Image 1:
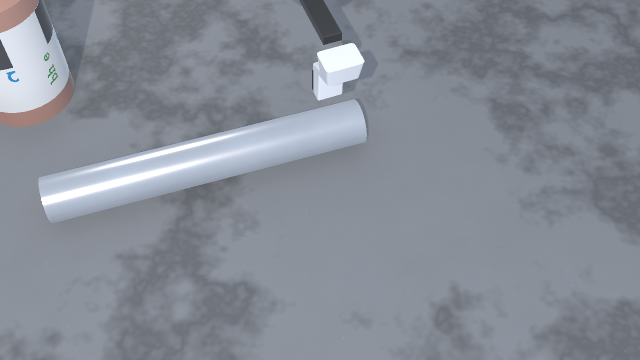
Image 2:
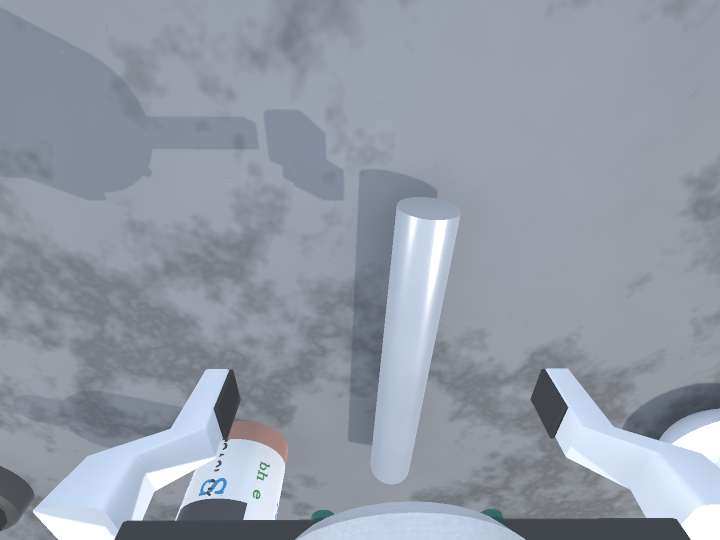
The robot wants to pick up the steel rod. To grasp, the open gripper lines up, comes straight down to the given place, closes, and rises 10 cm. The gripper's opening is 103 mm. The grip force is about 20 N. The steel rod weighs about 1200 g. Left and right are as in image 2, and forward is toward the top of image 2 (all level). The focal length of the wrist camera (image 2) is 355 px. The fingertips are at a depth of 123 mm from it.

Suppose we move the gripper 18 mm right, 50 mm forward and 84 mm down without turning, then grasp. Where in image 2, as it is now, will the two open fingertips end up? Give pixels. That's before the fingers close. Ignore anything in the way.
(307, 172) and (523, 172)

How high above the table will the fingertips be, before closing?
6 mm

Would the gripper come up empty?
Yes

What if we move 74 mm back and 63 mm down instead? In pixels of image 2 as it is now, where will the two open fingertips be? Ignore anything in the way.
(289, 387) and (459, 386)

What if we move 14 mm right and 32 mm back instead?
(288, 442) and (550, 441)

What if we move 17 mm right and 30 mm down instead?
(300, 327) and (545, 326)

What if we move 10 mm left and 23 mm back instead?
(222, 427) and (493, 426)
